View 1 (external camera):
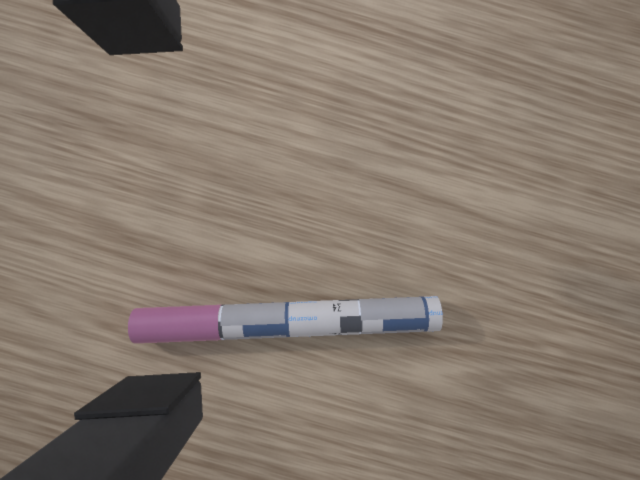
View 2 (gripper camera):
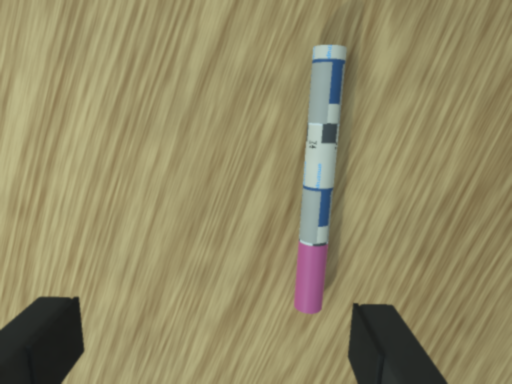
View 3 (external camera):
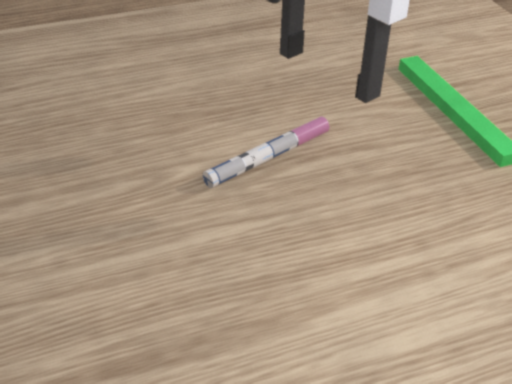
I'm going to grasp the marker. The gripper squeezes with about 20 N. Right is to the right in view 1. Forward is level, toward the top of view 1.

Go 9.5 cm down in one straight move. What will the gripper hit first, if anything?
The marker
